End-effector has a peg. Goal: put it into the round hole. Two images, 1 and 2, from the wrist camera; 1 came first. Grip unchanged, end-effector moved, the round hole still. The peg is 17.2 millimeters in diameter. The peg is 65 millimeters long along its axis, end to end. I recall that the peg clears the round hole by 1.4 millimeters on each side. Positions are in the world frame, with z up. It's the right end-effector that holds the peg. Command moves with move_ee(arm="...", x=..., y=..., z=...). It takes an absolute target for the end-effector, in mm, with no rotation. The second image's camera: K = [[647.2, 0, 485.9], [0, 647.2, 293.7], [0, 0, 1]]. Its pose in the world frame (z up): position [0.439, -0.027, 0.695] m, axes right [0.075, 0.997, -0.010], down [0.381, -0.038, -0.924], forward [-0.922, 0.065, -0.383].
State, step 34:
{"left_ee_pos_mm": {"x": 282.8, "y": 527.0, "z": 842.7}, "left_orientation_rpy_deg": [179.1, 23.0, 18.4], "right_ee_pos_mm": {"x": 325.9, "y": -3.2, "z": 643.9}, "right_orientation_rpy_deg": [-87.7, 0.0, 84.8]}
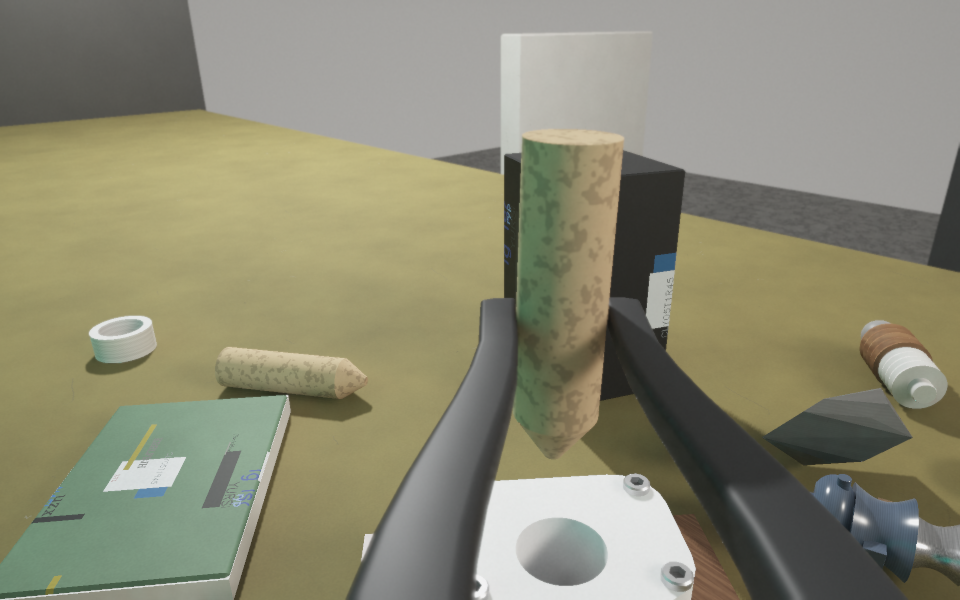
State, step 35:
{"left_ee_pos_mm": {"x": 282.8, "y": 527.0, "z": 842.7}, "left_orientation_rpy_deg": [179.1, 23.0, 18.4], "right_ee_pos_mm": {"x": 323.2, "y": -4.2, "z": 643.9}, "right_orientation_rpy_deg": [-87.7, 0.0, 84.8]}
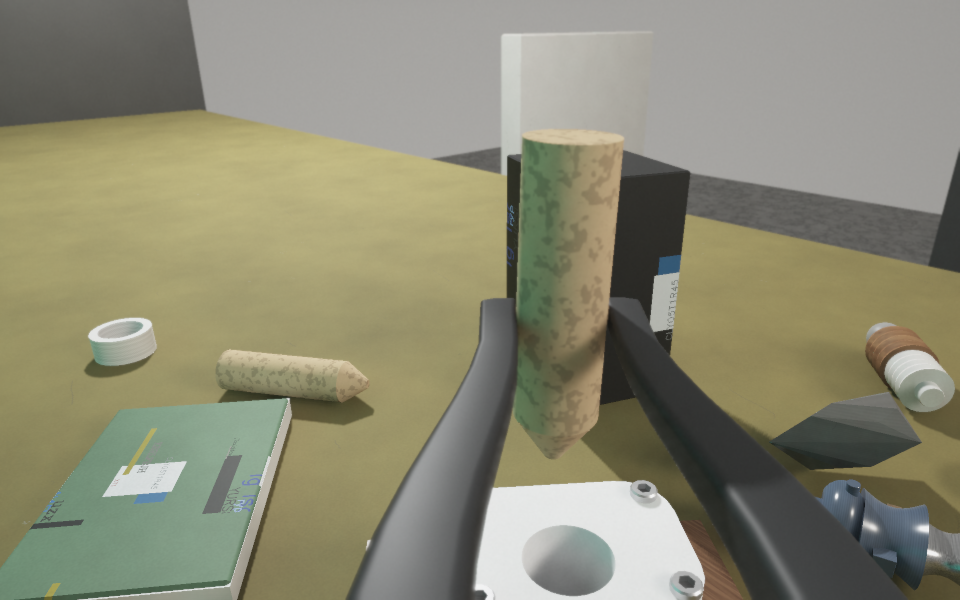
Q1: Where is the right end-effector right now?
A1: {"x": 323.2, "y": -4.2, "z": 643.9}
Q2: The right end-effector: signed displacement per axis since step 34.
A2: {"x": -2.7, "y": -1.0, "z": 0.0}
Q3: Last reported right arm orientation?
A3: [-87.7, 0.0, 84.8]
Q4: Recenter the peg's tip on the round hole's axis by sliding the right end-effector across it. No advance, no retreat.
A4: move_ee(arm="right", x=329.1, y=-1.2, z=643.9)
